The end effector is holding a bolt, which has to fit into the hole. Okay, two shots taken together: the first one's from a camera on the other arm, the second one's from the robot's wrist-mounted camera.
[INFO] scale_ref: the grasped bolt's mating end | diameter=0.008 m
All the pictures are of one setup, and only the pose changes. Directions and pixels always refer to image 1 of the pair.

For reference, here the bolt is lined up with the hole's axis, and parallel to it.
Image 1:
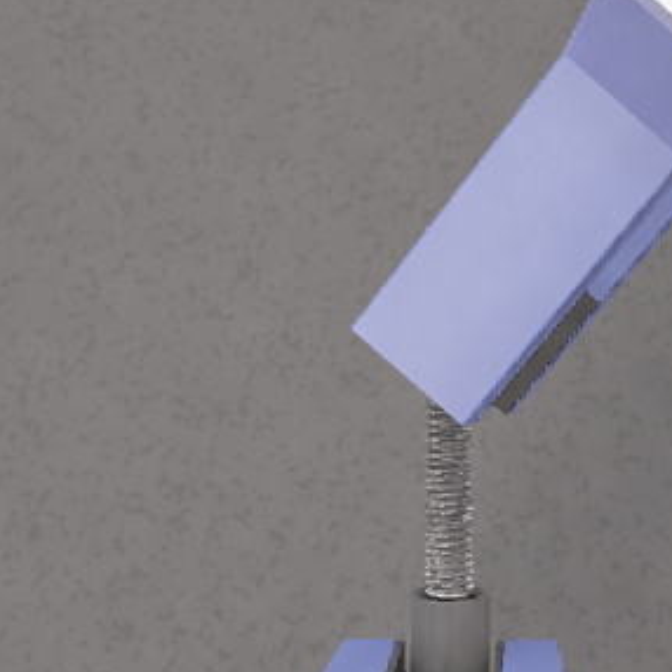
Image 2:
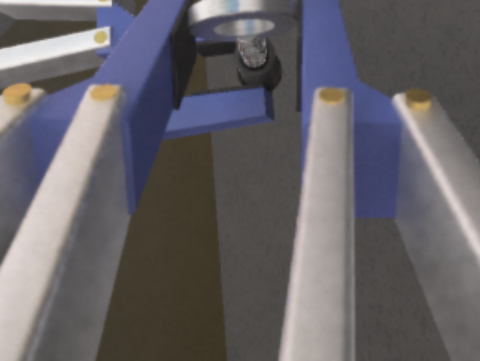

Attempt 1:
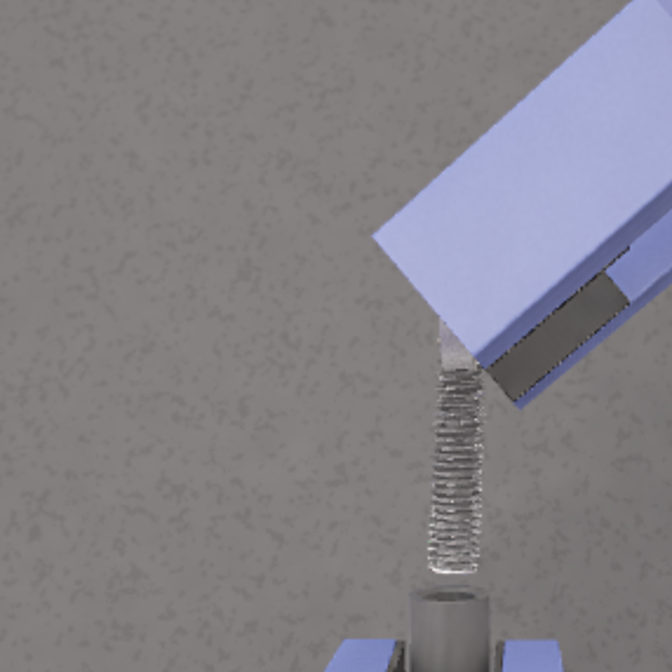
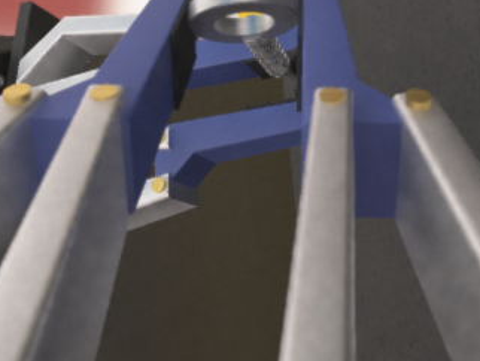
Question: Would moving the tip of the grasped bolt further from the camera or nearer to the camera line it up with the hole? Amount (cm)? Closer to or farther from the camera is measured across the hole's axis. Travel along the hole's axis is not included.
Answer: 0.8 cm further
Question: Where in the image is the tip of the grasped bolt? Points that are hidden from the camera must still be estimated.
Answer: (452, 569)

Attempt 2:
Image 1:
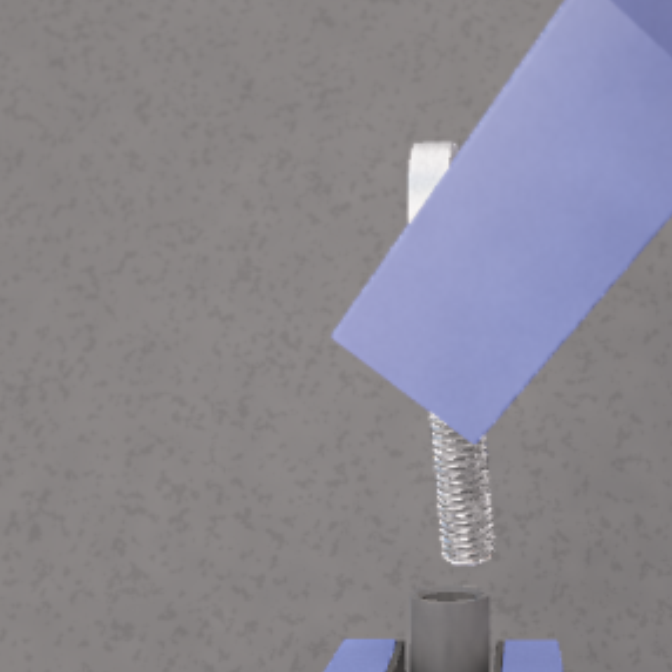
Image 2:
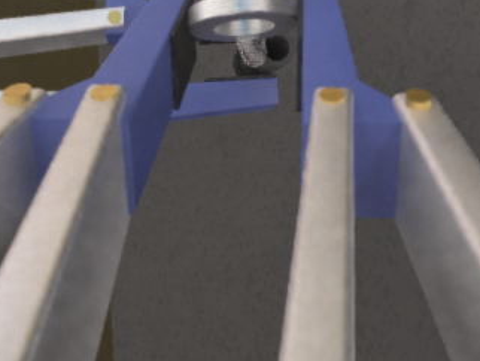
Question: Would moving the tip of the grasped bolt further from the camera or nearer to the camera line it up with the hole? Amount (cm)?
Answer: 1.1 cm further
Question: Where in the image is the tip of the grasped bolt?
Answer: (468, 553)

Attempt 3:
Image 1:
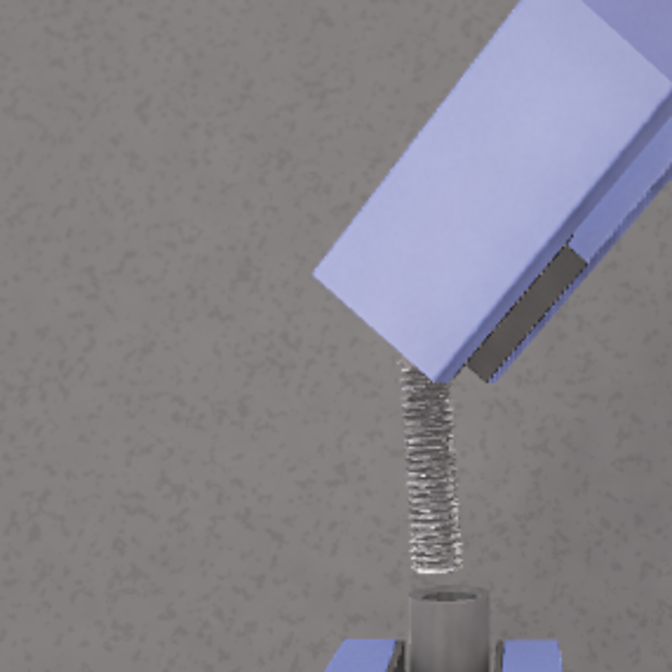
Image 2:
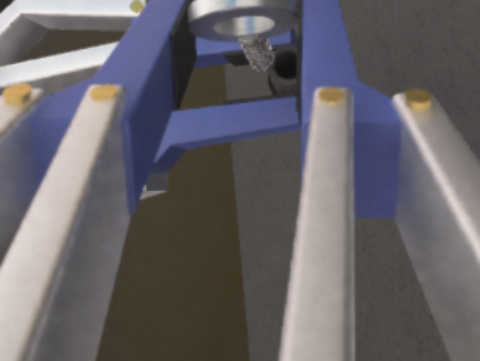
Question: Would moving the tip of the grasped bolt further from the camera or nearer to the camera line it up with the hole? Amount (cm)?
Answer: 0.8 cm further
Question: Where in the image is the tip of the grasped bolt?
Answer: (437, 567)
